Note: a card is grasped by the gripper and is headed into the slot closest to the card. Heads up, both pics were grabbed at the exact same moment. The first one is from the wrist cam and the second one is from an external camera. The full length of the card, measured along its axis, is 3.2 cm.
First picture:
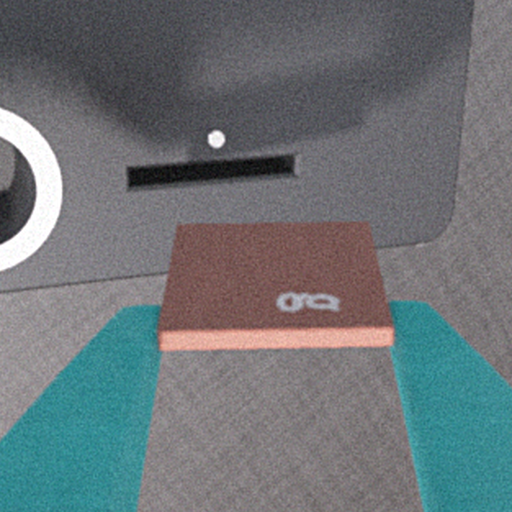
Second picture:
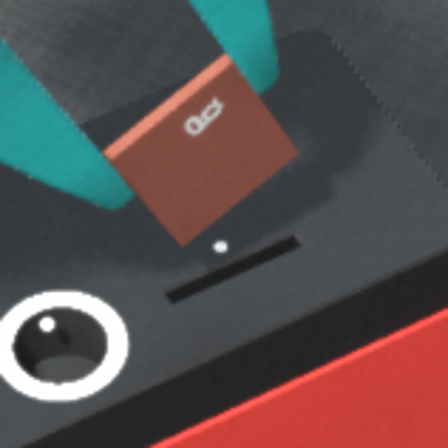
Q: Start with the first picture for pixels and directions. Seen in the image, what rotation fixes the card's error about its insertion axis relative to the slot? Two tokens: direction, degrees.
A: clockwise 3
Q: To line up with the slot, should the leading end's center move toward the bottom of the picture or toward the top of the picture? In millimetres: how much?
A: up, 2 mm
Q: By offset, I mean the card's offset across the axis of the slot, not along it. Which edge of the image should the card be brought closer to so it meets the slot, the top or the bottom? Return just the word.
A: top
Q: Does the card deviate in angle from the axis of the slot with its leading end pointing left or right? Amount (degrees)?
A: right, 22°
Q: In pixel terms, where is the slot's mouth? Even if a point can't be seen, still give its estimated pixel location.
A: (216, 172)
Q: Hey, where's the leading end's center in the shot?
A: (273, 230)
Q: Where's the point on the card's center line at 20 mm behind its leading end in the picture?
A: (275, 292)
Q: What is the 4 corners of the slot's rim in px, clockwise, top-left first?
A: (130, 169), (296, 156), (296, 174), (130, 188)
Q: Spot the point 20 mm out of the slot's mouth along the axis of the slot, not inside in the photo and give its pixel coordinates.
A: (271, 216)
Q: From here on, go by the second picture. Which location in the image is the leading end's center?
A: (237, 196)
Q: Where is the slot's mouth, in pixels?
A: (234, 267)
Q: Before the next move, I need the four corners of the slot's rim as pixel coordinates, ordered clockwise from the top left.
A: (166, 290), (293, 233), (301, 243), (173, 301)
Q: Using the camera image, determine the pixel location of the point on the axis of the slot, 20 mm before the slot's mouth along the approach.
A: (232, 191)
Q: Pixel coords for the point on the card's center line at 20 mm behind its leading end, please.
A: (194, 141)
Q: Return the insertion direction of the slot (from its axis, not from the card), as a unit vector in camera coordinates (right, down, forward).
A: [-0.03, 0.53, 0.85]
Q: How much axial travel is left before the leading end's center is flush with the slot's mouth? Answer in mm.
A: 21 mm
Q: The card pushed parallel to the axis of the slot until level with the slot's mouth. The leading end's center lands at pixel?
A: (239, 273)
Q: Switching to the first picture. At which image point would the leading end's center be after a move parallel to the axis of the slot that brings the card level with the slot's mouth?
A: (216, 183)
